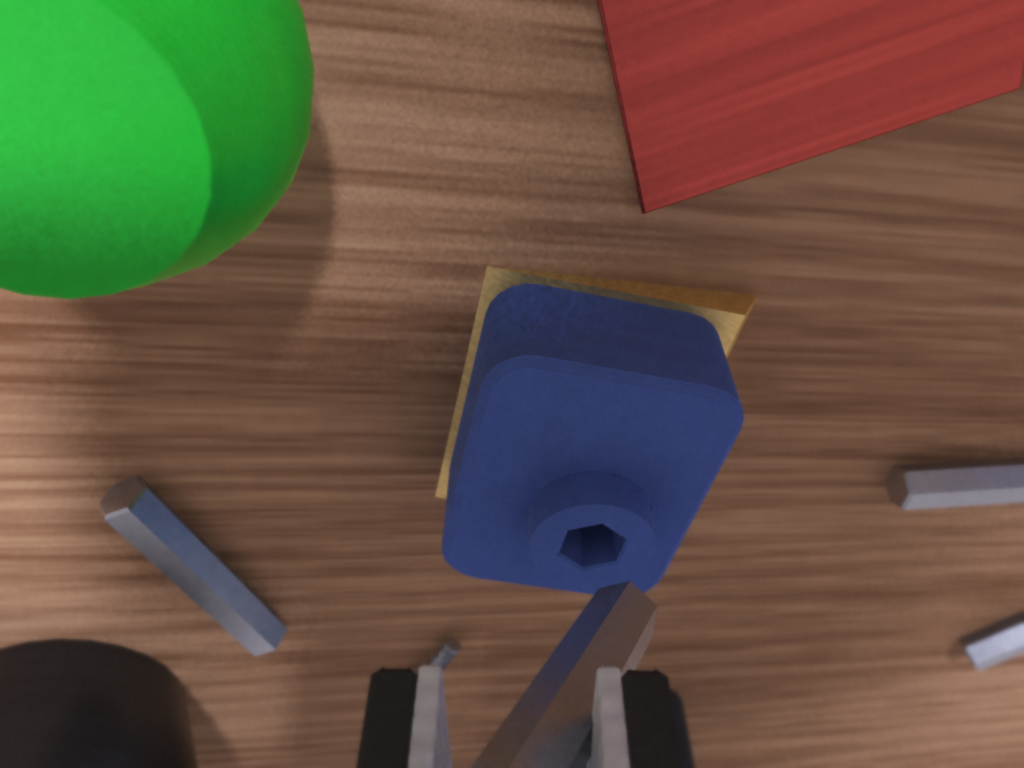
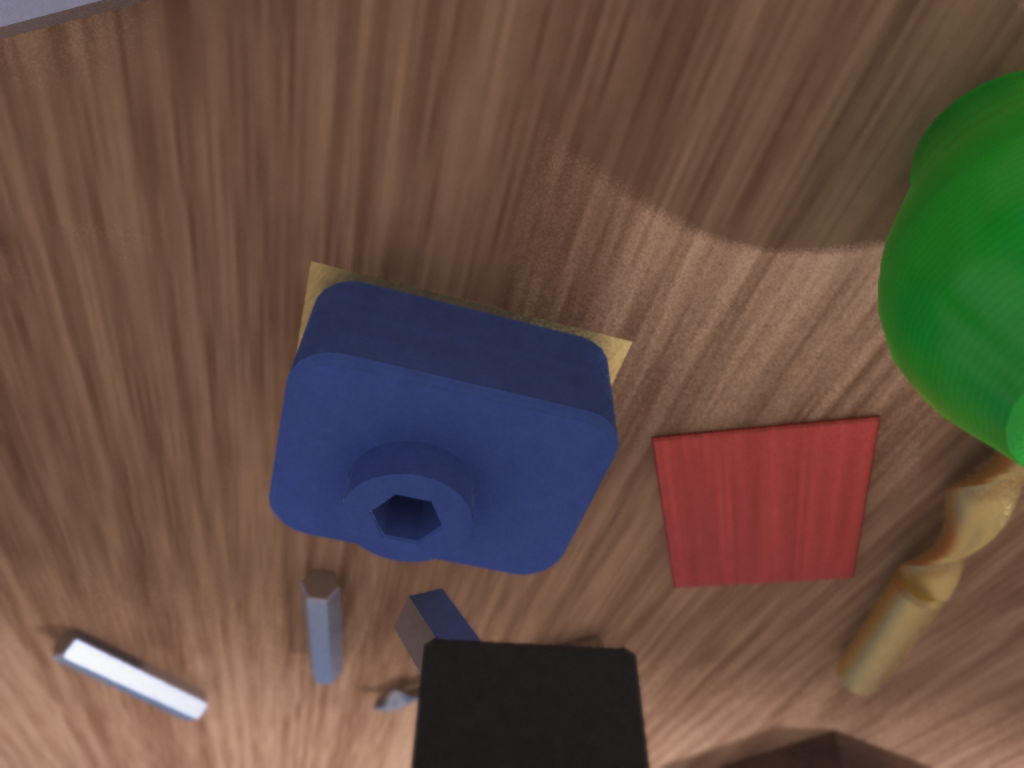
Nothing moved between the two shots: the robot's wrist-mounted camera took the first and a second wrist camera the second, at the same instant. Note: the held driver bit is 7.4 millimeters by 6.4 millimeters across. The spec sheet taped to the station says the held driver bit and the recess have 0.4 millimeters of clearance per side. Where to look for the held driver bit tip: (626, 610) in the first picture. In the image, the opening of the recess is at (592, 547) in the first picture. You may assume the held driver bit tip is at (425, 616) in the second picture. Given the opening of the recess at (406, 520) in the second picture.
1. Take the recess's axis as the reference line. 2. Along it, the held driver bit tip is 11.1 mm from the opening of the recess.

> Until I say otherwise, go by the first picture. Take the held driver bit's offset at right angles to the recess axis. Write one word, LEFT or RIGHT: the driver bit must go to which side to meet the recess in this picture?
LEFT
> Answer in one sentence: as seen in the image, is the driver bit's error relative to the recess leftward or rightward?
Its error is rightward.
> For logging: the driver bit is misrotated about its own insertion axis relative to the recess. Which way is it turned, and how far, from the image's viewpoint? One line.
counterclockwise 12 degrees
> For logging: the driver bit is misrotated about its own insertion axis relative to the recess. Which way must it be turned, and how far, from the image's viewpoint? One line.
clockwise 12 degrees
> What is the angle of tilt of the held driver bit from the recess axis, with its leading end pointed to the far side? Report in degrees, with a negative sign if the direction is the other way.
28
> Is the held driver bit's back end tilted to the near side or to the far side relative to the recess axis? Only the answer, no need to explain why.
Near side
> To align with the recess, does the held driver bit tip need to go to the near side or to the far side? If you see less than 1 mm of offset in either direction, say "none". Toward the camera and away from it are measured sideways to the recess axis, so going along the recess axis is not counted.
Far side
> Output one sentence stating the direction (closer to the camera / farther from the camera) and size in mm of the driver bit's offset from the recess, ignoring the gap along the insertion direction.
The driver bit is 3 mm closer to the camera.
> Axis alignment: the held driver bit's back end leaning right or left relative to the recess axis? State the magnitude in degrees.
Left, 20°
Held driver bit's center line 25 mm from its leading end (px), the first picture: (538, 755)
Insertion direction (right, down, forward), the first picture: [0.01, -0.63, 0.78]
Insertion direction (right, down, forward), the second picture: [0.01, -0.63, 0.78]
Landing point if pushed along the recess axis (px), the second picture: (434, 536)
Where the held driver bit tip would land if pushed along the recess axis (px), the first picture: (617, 530)
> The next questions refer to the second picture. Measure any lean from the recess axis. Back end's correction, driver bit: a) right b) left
b
